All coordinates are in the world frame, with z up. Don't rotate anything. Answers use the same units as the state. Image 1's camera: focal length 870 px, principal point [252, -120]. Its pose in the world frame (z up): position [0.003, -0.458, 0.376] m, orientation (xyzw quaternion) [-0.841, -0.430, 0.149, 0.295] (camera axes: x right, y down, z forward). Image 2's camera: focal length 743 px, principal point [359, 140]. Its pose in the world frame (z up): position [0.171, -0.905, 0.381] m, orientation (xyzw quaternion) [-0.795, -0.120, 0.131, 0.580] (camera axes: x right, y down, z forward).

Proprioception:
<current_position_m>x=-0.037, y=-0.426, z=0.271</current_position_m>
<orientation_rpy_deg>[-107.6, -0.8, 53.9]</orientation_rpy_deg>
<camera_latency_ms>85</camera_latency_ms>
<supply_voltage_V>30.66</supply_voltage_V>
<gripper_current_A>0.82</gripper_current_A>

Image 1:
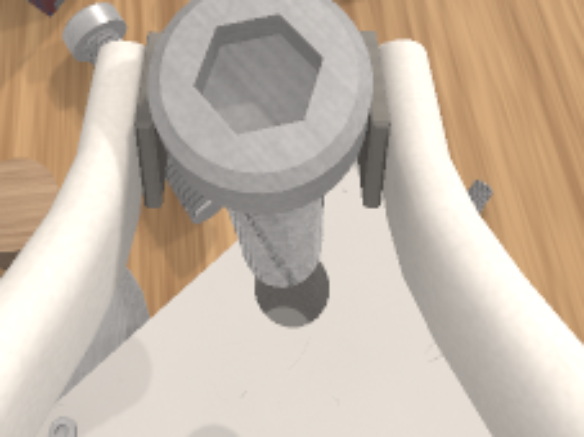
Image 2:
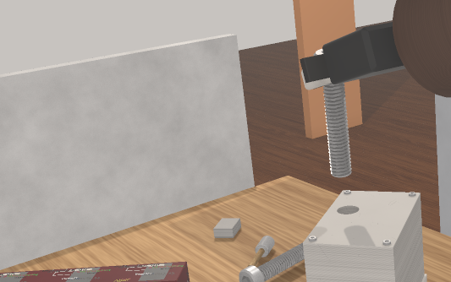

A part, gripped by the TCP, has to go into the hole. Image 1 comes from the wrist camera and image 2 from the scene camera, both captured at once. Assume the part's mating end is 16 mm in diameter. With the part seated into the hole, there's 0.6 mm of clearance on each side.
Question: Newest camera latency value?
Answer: 85 ms
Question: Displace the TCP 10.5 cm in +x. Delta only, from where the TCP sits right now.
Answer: x=0.105, y=0.000, z=0.000
